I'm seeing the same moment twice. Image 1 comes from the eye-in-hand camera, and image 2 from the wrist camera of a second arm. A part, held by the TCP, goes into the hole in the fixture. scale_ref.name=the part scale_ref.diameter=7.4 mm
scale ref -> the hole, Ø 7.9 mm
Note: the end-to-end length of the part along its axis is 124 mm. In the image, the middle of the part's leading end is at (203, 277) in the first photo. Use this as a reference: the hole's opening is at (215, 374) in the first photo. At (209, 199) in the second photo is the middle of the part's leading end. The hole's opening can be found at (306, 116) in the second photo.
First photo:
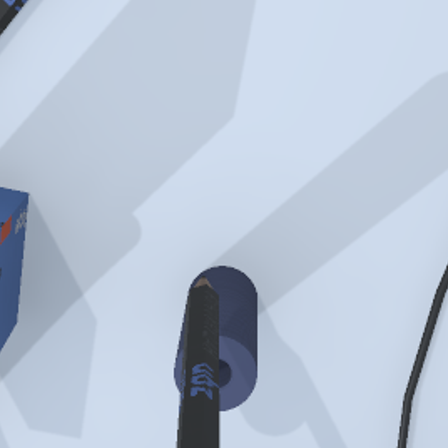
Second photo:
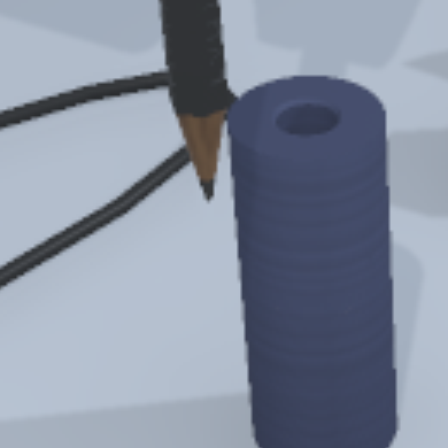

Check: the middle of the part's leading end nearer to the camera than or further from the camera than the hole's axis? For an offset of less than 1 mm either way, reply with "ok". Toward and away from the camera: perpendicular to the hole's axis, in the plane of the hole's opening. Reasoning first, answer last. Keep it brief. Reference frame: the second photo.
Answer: The second photo: leading end at (209, 199), hole at (306, 116)
The first photo: leading end at (203, 277), hole at (215, 374)
Let g be the gap along the axis, d the offset away from the second photo's camera, and s the offset to the right in the second photo
s ≈ -12.8 mm
In the second photo it looks -9.5 mm out along the axis: 0.85 g + 0.53 d + 0.01 s = -9.5
In the first photo it looks -4.8 mm across the axis (right is positive): 0.66 d - 0.76 s = -4.8
Solving: g = 2.7 mm, d = -22.0 mm
=> Nearer
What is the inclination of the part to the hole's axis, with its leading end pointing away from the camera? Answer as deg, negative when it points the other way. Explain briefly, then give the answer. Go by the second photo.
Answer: If it were straight, the part would be seen about 57° from end-on
It's seen about 60° from end-on
Its back end leans 60 - 57 = 3° further from the camera, so its leading end points nearer to the camera
=> -3
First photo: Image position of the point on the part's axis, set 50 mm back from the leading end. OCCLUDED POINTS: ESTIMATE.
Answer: (200, 377)
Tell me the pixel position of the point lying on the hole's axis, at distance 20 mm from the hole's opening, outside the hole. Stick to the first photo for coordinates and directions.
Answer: (211, 411)
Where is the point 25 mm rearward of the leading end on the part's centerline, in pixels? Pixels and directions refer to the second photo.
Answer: (190, 12)
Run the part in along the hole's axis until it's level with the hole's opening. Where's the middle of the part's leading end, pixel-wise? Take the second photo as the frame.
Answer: (210, 218)
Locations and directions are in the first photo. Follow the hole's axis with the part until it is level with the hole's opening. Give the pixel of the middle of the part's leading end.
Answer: (204, 273)
